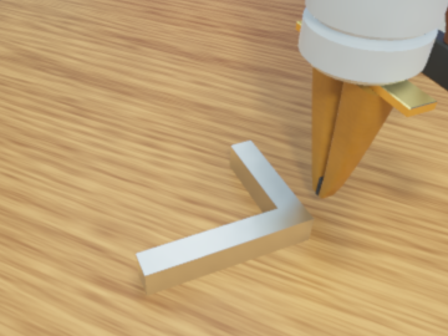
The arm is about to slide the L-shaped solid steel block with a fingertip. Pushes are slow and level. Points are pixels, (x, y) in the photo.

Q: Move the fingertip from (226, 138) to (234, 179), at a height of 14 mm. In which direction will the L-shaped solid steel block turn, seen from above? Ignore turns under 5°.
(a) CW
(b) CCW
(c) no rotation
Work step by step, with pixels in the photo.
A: In the photo, it goes mostly down.
The center of mass is at (241, 220).
The push's line passes through the center of mass.
Pushing down, through the center of mass, slides it with almost no turn.
Answer: c
